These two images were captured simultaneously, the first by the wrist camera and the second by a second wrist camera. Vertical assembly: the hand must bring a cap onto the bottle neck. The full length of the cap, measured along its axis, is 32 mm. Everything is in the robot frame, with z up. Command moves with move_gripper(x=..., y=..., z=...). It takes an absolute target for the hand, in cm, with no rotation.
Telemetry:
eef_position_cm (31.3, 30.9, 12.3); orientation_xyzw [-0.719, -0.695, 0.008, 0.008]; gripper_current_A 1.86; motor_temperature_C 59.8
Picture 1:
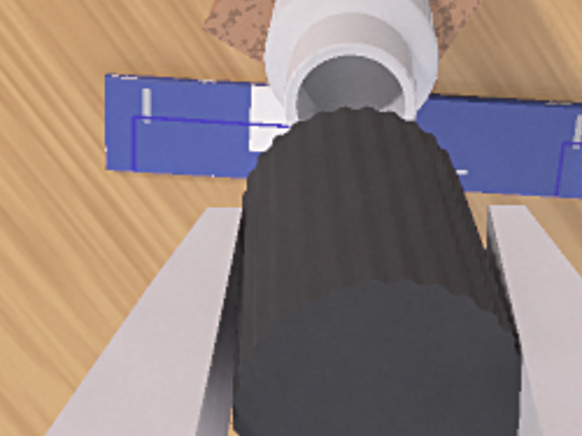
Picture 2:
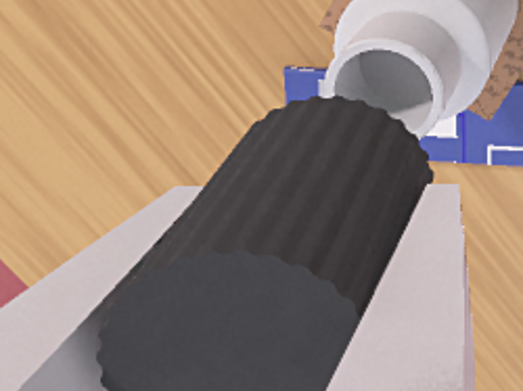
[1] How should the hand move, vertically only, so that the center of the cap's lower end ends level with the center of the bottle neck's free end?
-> move_gripper(x=31.3, y=30.9, z=10.1)

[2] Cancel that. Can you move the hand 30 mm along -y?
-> move_gripper(x=31.3, y=27.9, z=12.3)
